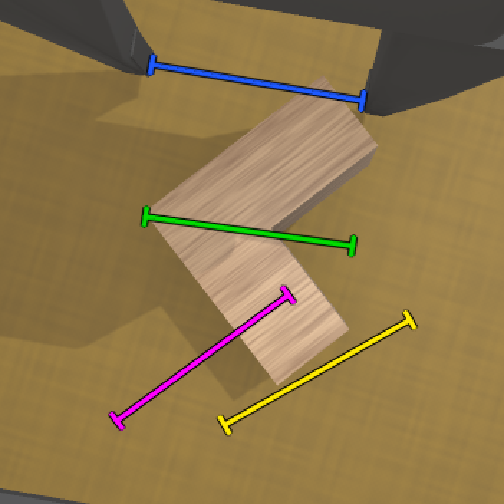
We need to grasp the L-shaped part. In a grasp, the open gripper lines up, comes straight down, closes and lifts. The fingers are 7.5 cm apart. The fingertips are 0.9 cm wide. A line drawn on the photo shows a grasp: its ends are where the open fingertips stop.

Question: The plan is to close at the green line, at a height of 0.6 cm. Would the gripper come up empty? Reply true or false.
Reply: false
